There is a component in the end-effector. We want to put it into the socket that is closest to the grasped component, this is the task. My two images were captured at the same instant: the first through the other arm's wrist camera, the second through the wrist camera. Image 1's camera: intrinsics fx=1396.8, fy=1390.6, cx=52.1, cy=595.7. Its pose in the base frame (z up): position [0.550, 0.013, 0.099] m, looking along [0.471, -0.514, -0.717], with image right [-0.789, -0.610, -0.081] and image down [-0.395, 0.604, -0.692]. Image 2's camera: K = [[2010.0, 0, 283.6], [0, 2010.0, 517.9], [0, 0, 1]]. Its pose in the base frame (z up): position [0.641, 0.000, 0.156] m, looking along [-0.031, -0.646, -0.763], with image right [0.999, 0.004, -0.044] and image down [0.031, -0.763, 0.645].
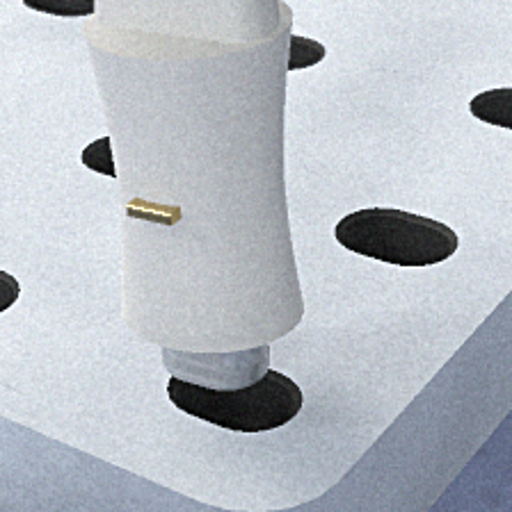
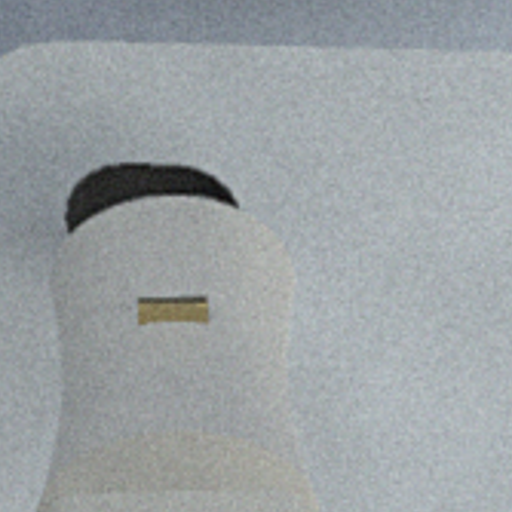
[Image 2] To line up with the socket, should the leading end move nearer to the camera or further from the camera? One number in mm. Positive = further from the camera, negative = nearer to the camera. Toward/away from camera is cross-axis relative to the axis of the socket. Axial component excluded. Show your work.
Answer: Image 2: leading end at (171, 235), socket at (153, 221)
Image 1: leading end at (216, 365), socket at (234, 392)
Let g be the gap along the axis, d the offset away from image 2's camera, and s the offset to the right in image 2
s ≈ 1.9 mm
In image 2 it looks 1.0 mm out along the axis: 0.54 g + 0.84 d - 0.01 s = 1.0
In image 1 it looks 3.2 mm out along the axis: 0.79 g + 0.46 d + 0.41 s = 3.2
Solving: g = 3.8 mm, d = -1.2 mm
So: 1.2
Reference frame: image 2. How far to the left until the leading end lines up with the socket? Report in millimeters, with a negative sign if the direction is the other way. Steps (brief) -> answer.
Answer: Leading end at (171, 235), socket at (153, 221)
Gap along the axis ≈ 3.8 mm
Pushed straight in, it lands at (175, 214)
Its miss has a component of 20.0 px to the right
Scale that way ≈ 10.69 px/mm
Offset = 20.0 / 10.69 = 1.9 mm
So: 1.9
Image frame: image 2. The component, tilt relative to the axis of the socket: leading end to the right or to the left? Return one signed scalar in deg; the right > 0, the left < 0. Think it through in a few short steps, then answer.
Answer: Leading end at (171, 235)
30 mm back along its center line: (176, 438)
If it were straight, that would be at (139, 435)
The difference has a component of 36.6 px to the right
At about 12.37 px/mm, that's 36.6 / 12.37 = 3.0 mm
Its rear end leans asin(3.0 / 30) = 6° that way, so its leading end points to the left
So: -6
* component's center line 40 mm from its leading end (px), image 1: (186, 27)
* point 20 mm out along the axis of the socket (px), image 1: (236, 248)
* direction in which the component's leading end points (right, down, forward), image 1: [0.15, 0.73, 0.66]
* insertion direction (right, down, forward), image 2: [0.04, -0.65, 0.76]
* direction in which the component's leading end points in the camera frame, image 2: [-0.05, -0.65, 0.75]
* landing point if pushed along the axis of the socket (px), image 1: (215, 391)
